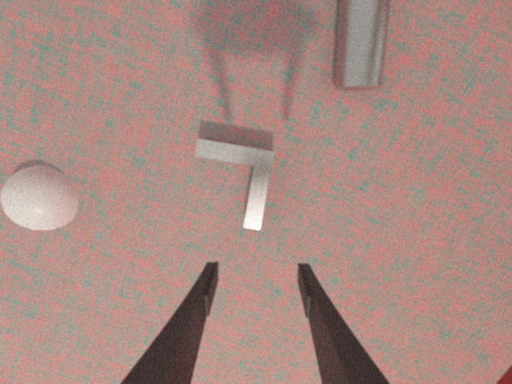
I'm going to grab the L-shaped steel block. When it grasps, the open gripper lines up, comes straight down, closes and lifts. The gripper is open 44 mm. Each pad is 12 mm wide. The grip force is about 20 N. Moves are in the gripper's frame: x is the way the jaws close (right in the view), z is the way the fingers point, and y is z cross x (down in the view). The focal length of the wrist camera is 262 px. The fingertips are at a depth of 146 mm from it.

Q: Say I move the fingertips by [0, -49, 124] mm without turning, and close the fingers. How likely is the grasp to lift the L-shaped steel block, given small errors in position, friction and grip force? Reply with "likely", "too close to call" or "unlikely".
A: unlikely

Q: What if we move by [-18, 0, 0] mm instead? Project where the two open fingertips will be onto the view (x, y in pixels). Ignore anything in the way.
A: [186, 269] and [265, 271]
